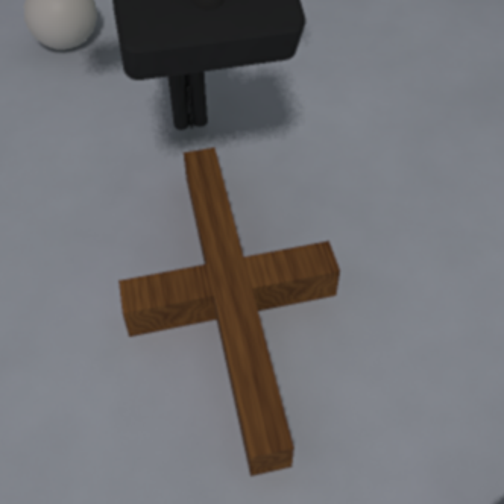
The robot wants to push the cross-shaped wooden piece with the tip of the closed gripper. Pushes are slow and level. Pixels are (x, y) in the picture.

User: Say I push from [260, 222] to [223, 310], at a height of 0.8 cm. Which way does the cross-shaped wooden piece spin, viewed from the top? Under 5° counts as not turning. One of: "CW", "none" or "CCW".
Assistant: none
